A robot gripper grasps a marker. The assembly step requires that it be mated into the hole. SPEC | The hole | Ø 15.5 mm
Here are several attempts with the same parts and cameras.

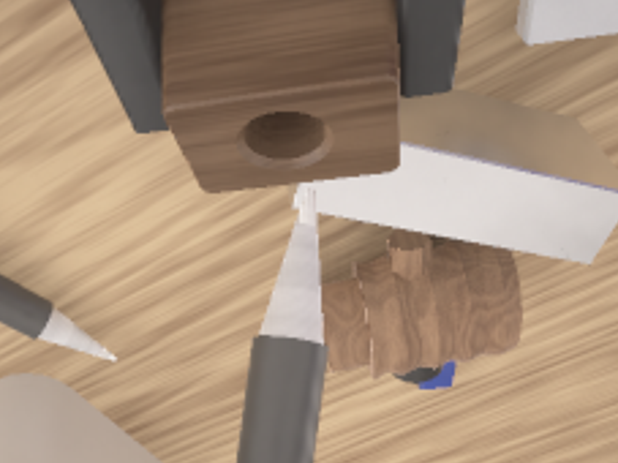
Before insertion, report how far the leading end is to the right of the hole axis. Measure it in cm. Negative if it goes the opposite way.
0.47
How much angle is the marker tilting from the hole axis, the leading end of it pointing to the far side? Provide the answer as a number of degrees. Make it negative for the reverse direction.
-10
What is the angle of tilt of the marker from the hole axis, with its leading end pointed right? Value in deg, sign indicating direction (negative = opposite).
10
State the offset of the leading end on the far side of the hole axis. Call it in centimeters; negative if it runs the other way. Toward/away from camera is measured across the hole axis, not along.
0.21
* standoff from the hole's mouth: 0.83 cm

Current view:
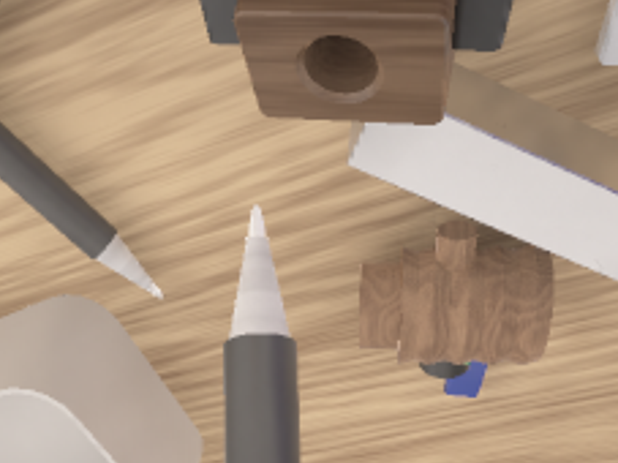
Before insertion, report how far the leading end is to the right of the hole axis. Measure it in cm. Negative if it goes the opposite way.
-1.05
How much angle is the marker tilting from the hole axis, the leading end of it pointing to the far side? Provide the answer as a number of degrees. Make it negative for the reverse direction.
-1
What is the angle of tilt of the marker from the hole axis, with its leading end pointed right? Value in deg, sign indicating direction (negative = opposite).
-13
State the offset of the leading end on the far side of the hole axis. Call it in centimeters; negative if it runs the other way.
0.66
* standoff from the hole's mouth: 3.00 cm

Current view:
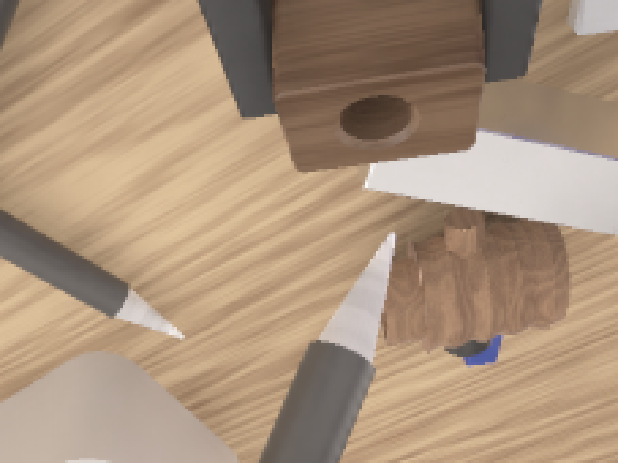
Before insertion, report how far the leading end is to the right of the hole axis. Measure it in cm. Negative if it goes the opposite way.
0.22
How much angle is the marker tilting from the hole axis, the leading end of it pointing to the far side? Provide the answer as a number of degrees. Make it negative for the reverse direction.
7
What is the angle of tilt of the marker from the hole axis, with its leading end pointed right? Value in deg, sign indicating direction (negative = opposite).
23
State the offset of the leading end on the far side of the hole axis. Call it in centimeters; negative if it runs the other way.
-0.02
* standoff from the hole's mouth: 2.53 cm

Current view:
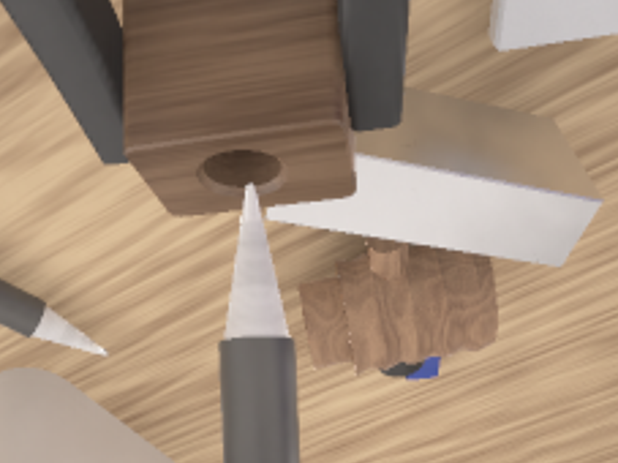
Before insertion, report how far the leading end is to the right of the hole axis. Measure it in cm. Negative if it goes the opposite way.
0.14
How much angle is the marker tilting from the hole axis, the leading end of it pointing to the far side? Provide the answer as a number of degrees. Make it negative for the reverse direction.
-7
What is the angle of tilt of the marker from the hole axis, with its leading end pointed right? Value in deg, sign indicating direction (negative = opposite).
-1
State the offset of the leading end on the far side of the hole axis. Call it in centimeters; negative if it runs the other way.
-0.61
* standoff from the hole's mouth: 0.54 cm

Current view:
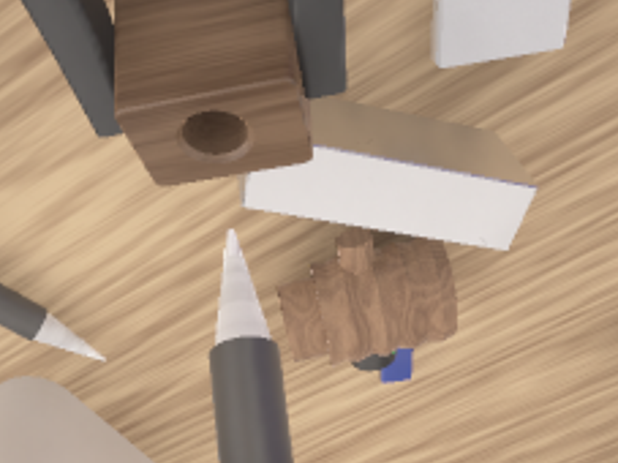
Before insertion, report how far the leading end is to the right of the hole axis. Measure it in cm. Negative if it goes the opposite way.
0.27
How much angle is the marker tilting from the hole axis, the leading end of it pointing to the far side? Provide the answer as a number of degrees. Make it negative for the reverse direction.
4
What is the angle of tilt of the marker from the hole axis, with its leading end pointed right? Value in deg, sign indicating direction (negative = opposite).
-3
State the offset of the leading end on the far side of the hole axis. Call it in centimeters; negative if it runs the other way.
-0.63
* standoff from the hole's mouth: 2.79 cm

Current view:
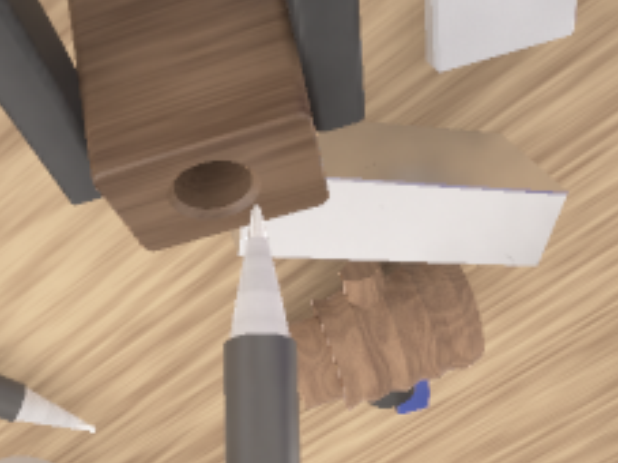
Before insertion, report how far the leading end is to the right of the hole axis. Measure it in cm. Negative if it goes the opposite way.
0.77
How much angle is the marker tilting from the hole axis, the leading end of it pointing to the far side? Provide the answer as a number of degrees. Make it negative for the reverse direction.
-4
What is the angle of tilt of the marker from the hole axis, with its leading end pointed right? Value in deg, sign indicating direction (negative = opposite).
9
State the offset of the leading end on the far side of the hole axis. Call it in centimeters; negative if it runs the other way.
0.74
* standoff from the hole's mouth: 0.03 cm

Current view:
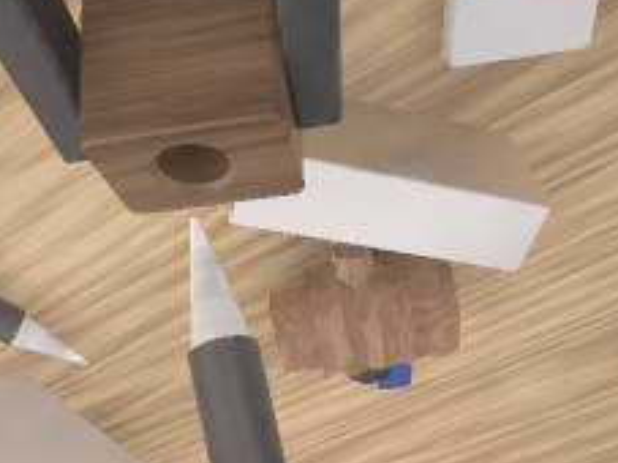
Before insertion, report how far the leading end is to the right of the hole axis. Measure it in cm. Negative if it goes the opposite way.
-0.01
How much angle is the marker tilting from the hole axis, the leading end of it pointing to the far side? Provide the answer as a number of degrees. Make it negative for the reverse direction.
3
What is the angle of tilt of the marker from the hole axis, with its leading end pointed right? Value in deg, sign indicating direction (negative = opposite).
-11
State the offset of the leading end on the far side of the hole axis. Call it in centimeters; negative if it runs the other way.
0.00
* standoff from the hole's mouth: 1.09 cm
